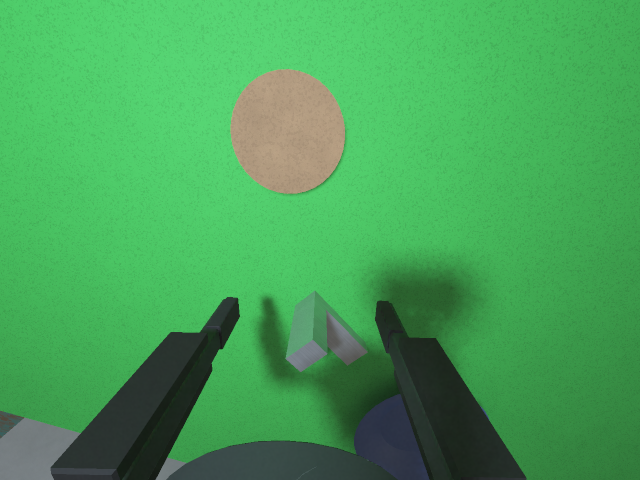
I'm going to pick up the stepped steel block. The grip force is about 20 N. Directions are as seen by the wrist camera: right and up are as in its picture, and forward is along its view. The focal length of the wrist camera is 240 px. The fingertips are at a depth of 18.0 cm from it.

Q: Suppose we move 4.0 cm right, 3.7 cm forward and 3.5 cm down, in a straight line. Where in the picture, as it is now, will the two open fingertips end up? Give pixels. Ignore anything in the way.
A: (297, 334) and (409, 337)

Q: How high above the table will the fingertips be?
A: 4.1 cm

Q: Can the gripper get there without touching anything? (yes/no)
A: no
